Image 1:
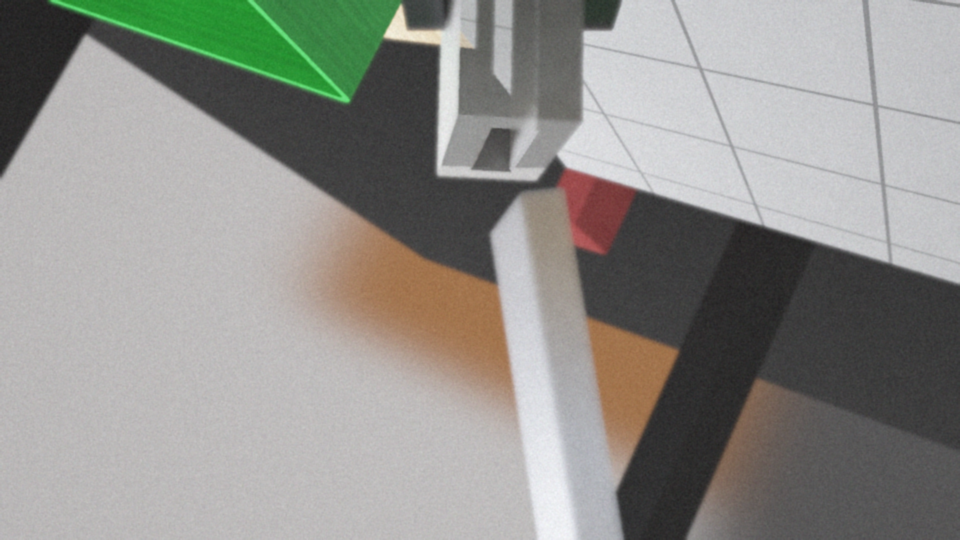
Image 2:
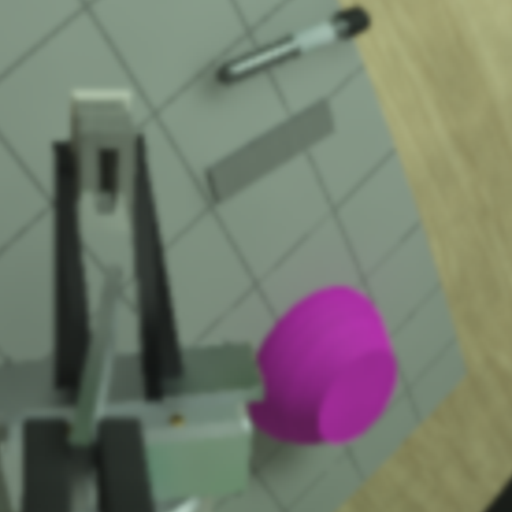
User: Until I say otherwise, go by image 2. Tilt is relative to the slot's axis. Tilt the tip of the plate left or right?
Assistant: Left

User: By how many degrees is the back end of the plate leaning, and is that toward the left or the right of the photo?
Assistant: 10°, toward the left.

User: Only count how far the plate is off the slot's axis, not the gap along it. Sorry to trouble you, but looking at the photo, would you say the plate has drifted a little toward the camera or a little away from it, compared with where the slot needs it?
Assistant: away

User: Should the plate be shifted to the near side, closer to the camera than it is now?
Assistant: Yes
